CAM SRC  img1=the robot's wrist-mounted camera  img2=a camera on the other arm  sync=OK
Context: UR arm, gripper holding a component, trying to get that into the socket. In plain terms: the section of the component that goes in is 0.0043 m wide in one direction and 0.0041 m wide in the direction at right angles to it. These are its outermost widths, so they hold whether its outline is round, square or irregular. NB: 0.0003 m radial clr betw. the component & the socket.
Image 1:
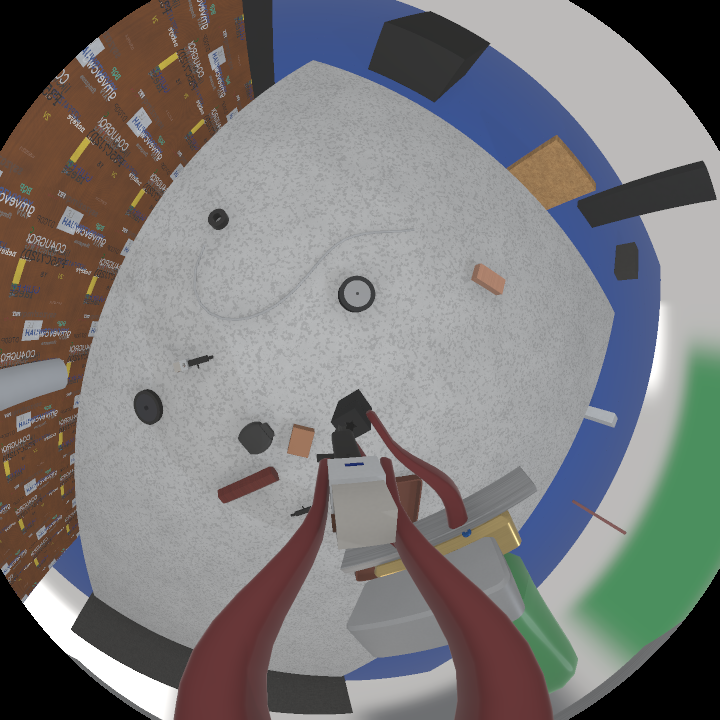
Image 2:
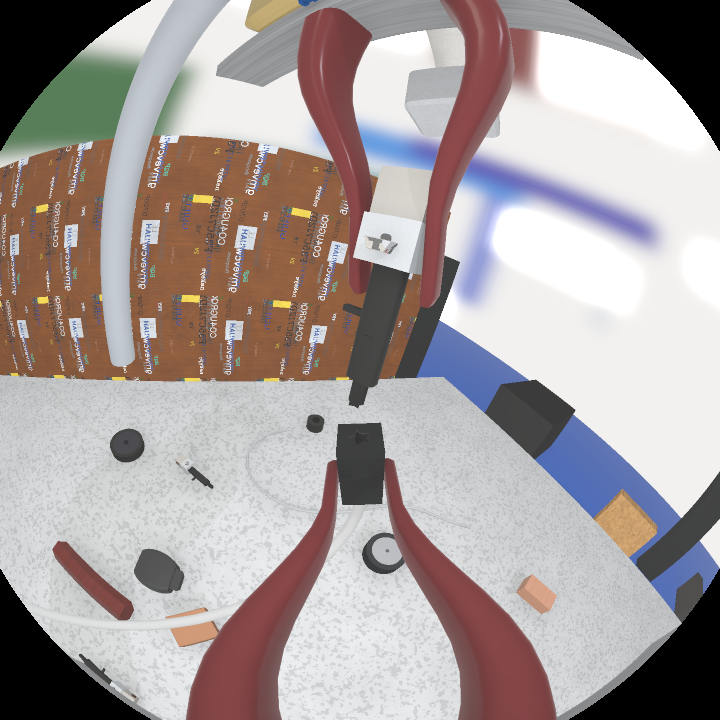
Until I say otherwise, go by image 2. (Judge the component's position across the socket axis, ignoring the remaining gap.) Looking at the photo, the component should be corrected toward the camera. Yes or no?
Yes
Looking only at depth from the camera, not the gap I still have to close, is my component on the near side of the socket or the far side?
It's on the far side.
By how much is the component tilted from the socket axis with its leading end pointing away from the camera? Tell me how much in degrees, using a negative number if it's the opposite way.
+1
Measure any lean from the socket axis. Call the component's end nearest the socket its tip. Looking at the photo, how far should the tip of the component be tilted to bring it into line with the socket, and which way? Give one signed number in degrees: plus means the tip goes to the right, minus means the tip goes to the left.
15°
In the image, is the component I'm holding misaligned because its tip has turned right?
No
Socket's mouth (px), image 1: (350, 426)
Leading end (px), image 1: (340, 429)
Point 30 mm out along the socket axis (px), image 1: (341, 470)
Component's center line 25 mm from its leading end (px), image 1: (348, 459)
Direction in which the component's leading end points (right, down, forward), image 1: [-0.16, -0.10, 0.98]
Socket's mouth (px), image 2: (360, 437)
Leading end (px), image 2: (355, 403)
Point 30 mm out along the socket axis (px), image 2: (356, 326)
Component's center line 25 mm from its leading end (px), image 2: (380, 311)
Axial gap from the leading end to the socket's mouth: 8.2 mm
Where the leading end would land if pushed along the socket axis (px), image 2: (356, 427)
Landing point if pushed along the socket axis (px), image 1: (343, 420)
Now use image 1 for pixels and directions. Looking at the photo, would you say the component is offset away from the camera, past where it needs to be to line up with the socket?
No
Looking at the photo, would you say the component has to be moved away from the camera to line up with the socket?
Yes
